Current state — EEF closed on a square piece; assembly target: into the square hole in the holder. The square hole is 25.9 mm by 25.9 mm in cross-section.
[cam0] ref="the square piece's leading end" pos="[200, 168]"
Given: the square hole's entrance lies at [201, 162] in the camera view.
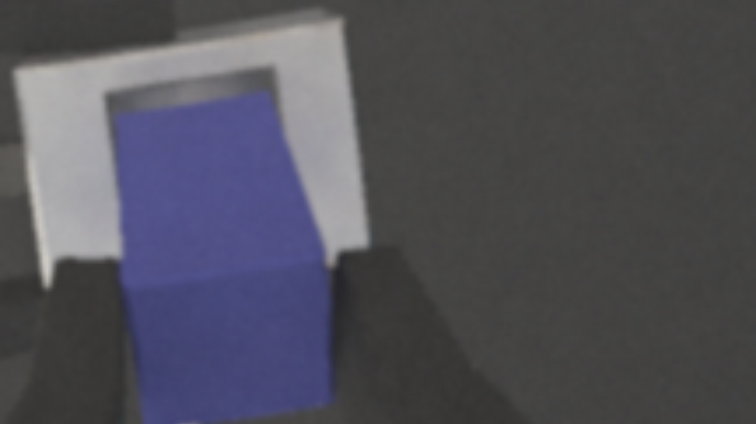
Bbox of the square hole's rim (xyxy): [108, 69, 291, 251]
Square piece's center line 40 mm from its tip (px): [228, 317]
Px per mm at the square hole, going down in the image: 6.1
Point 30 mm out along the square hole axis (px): [210, 207]
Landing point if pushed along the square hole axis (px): [199, 160]
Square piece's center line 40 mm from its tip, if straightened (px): [214, 236]
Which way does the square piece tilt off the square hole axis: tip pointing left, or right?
Left
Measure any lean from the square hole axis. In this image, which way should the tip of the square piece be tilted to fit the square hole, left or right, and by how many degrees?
Right, 3 degrees
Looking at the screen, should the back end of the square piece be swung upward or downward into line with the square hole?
upward
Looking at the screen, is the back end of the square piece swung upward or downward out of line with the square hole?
downward
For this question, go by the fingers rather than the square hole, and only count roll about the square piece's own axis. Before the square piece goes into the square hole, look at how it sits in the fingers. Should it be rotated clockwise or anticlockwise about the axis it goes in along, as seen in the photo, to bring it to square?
It should be rotated clockwise.
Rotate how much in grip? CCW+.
-9°
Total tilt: 16°
